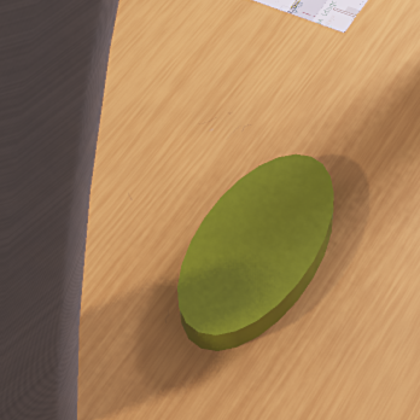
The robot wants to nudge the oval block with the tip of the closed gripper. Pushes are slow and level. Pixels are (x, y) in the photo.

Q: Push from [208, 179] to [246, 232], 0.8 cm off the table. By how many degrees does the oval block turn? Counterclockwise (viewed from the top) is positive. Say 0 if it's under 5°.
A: 0

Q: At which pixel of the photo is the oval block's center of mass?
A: [258, 247]

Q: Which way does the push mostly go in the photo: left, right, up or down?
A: down
